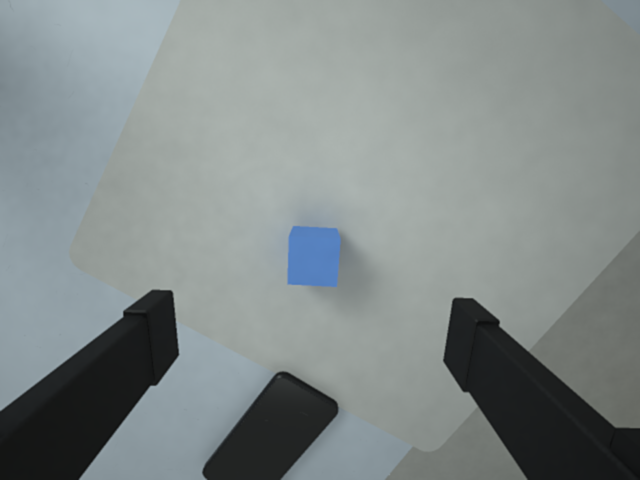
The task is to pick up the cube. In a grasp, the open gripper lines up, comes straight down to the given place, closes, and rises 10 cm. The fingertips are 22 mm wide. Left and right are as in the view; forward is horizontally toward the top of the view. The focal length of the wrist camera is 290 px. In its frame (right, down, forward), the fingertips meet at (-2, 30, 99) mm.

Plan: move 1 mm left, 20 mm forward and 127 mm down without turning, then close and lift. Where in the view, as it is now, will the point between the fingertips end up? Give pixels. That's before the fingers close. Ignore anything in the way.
(314, 212)

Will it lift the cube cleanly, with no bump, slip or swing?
No.

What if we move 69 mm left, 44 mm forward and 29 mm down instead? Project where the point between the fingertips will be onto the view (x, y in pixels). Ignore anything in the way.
(139, 189)
